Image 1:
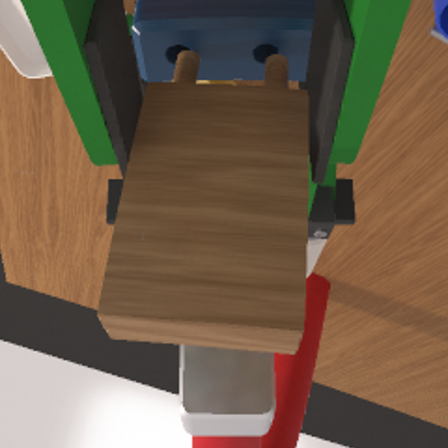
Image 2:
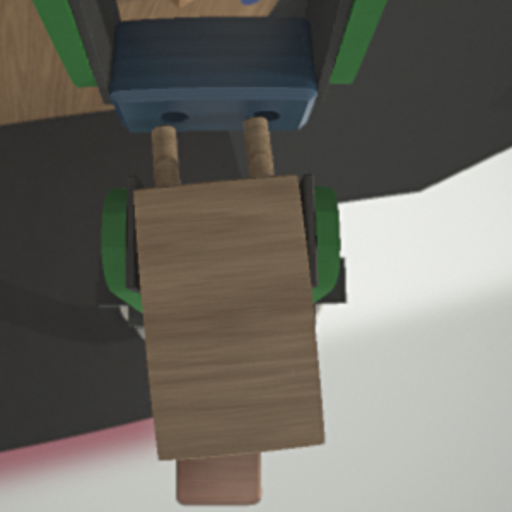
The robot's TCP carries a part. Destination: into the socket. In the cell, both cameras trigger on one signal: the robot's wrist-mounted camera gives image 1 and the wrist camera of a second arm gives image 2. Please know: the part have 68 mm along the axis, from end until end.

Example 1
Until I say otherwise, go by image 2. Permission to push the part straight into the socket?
Not yet. Swing the part's tail end 5 degrees left, pivoting on its leading end. Shift the part 2 mm right. Then slide it straight in.
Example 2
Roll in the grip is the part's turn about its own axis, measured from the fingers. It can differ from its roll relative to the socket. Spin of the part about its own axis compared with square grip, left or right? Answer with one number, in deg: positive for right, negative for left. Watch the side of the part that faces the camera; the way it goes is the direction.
0
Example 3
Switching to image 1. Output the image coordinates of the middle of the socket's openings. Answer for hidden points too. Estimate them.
[222, 54]
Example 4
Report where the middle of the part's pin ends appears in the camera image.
[233, 58]
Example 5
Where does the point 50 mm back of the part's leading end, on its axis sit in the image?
[211, 242]
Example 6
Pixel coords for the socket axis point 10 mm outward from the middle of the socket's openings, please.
[222, 82]
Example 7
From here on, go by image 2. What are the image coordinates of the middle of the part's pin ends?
[209, 123]
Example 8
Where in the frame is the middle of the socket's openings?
[220, 116]
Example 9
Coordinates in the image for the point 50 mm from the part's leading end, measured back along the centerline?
[233, 362]
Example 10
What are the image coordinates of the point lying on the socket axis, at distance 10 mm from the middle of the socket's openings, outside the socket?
[220, 160]
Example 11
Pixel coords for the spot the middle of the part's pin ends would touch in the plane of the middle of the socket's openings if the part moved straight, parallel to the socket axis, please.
[209, 117]
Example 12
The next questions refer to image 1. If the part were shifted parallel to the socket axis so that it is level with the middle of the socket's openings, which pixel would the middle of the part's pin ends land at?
[233, 54]
